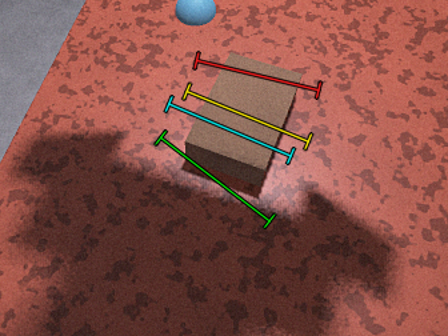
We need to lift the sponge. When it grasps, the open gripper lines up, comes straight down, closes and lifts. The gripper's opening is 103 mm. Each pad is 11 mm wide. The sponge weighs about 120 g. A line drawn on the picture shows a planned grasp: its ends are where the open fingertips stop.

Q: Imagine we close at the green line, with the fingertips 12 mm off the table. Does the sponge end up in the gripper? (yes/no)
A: no
